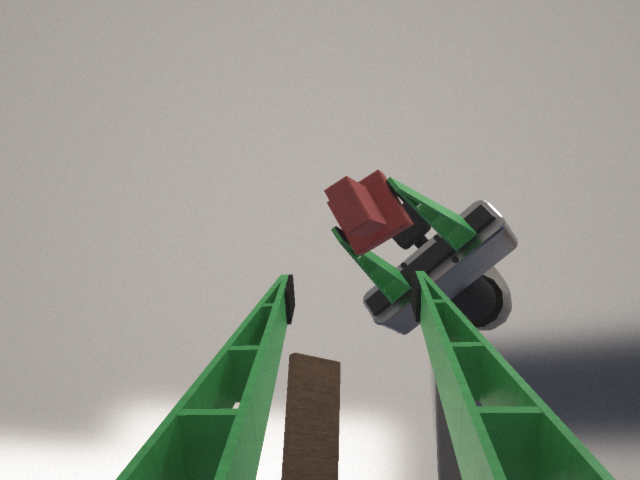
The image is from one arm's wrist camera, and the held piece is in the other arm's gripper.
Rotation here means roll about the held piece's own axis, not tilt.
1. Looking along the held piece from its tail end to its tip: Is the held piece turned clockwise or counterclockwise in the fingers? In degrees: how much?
10 degrees counterclockwise
